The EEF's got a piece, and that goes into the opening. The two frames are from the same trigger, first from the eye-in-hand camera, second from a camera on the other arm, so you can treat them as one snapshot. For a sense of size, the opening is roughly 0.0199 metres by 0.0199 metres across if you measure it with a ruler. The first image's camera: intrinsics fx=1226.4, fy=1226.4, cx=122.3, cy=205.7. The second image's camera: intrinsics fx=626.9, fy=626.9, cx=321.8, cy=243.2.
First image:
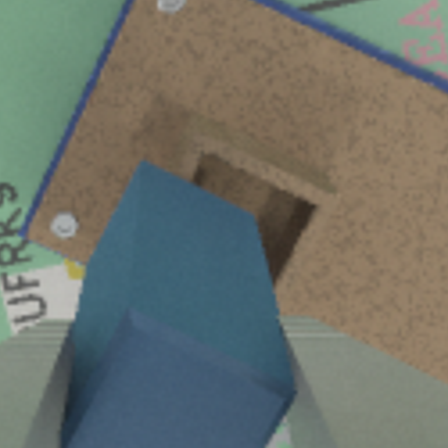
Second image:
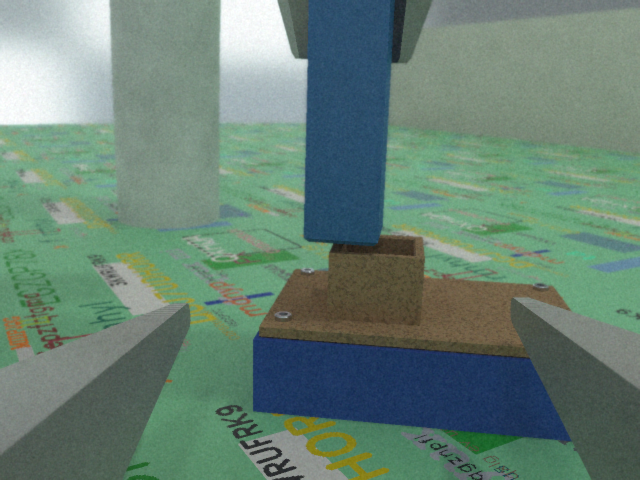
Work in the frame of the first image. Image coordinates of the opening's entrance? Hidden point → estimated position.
(233, 234)
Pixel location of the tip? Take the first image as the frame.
(169, 238)
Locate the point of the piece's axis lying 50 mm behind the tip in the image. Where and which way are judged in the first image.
(169, 354)
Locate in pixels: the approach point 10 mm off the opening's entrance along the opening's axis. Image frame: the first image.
(236, 252)
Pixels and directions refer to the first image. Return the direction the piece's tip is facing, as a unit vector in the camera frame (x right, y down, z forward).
[0.03, -0.25, 0.97]
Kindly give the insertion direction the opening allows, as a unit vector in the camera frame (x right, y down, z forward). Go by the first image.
[0.03, -0.25, 0.97]
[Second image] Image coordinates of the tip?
(344, 236)
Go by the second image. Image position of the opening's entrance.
(378, 244)
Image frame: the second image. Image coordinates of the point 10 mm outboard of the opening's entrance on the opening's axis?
(380, 209)
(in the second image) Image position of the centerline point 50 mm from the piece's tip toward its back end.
(352, 48)
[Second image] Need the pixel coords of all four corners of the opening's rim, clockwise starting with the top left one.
(346, 234), (413, 238), (414, 255), (340, 250)
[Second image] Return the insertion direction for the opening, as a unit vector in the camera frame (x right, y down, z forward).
[-0.03, 0.97, 0.24]
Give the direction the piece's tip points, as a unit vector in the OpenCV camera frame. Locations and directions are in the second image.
[-0.03, 0.97, 0.25]
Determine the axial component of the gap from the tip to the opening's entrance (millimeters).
3 mm
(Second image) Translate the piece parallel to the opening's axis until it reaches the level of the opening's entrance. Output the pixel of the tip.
(344, 245)
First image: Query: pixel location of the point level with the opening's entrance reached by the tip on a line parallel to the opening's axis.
(169, 233)
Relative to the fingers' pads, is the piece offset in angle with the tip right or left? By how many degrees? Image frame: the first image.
Right, 0.2 degrees
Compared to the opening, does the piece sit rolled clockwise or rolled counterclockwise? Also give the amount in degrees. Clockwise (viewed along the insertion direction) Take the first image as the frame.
Clockwise, 1.8 degrees
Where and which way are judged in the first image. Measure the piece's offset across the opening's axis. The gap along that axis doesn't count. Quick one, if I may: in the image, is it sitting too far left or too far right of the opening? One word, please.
left
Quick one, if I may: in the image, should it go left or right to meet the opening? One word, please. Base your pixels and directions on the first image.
right
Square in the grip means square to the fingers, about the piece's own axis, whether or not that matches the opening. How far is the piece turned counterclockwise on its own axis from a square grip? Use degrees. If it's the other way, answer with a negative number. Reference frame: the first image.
-28.4
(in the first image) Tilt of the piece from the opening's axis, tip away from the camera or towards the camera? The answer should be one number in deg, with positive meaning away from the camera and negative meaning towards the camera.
-0.3
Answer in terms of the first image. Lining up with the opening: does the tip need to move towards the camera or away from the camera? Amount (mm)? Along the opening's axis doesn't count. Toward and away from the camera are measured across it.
Away, 1 mm
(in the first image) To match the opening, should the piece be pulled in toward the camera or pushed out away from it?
Pushed out
